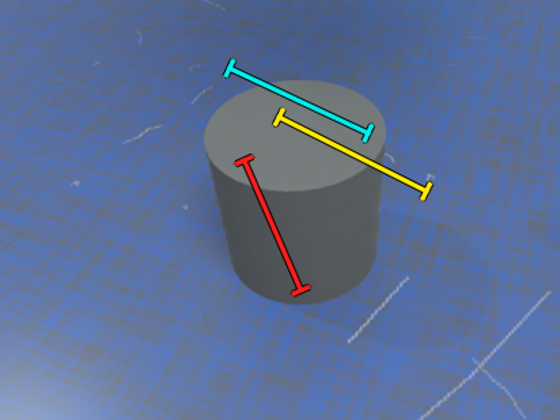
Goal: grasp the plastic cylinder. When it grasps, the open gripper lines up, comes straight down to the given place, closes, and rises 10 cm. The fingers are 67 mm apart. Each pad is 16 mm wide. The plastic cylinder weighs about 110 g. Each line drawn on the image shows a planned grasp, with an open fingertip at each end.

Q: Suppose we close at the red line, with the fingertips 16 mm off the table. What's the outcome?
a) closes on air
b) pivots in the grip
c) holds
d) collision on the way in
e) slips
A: c
